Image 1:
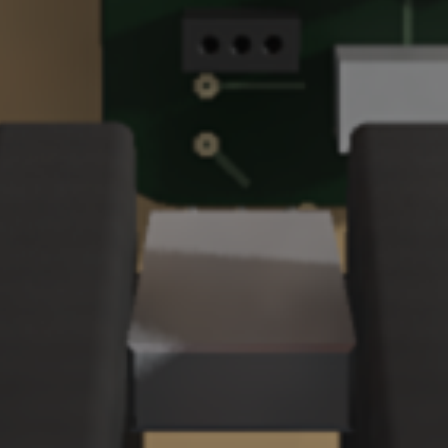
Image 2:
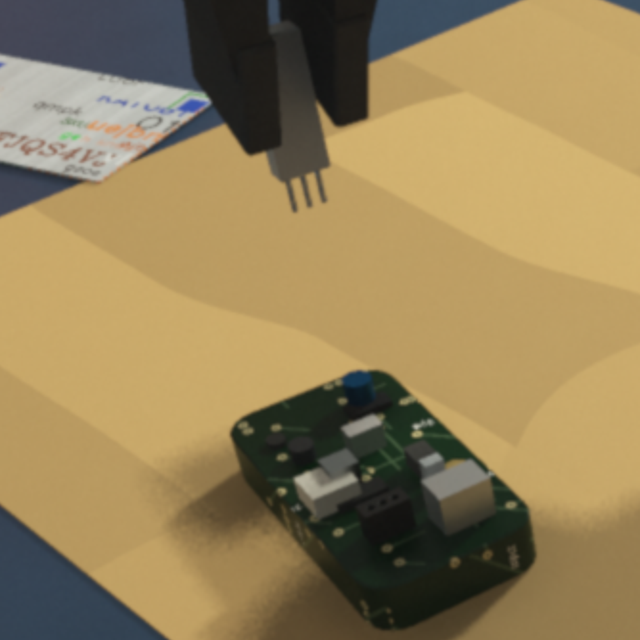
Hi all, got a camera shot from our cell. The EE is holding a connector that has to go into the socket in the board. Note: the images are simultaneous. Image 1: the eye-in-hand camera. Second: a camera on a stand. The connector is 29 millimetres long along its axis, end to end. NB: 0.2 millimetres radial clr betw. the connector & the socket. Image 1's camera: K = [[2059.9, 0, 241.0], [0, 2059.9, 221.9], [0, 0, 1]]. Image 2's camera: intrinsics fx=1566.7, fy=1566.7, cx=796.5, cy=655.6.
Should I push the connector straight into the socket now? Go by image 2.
Yes. It's lined up and straight, so slide it straight in.
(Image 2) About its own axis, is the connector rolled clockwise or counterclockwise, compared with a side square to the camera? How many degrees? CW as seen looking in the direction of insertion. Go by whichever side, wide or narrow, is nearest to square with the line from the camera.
counterclockwise, 19.3°
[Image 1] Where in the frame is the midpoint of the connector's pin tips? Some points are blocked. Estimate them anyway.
(240, 217)
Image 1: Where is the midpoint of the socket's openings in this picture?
(241, 45)
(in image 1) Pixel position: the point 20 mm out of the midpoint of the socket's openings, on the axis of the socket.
(241, 86)
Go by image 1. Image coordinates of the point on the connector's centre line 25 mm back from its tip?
(241, 360)
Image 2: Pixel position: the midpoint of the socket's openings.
(382, 502)
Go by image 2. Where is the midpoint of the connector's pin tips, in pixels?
(309, 206)
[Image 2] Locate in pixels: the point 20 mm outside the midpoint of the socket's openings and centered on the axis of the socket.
(361, 416)
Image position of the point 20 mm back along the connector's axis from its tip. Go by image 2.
(281, 87)
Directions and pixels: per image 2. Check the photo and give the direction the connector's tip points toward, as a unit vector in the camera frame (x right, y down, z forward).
[0.00, 0.71, 0.70]
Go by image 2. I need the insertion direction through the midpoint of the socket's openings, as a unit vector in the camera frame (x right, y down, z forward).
[0.00, 0.71, 0.71]
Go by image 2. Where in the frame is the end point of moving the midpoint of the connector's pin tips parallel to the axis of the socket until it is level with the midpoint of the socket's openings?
(382, 501)
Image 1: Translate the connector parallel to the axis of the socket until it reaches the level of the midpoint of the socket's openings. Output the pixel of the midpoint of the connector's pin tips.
(240, 43)
